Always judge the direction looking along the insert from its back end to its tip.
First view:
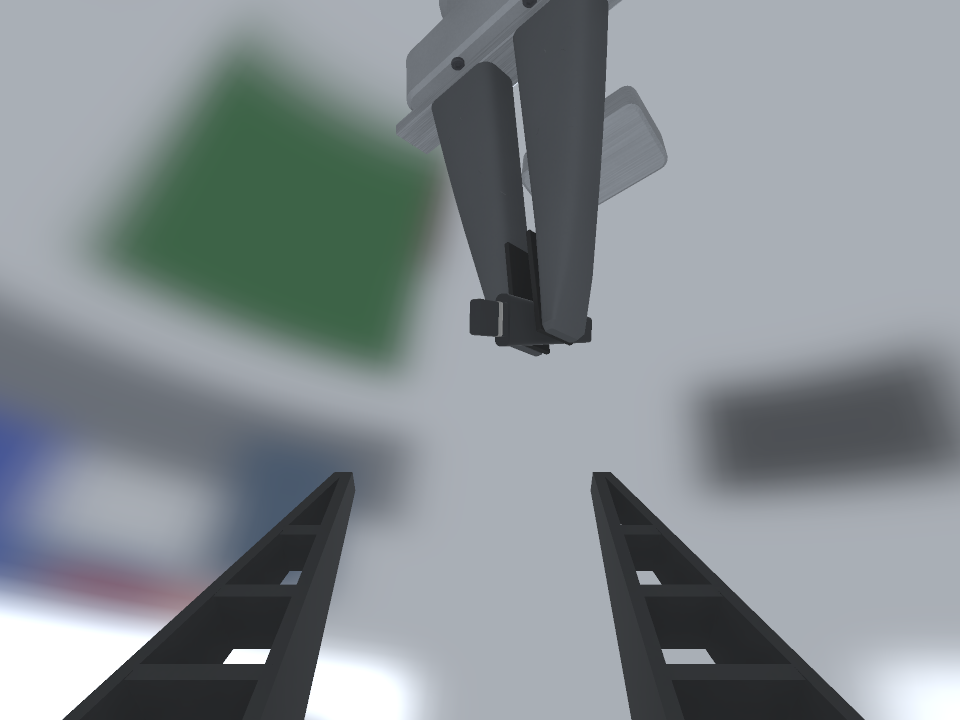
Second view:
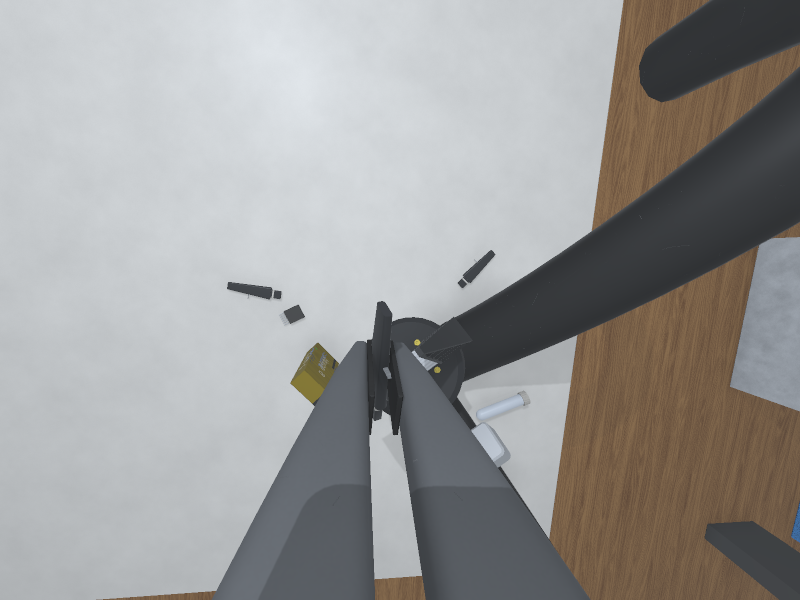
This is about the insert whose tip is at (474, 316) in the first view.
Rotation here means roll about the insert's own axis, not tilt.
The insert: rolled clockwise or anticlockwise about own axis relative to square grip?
Anticlockwise
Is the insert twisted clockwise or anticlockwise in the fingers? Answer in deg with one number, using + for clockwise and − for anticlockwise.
-18
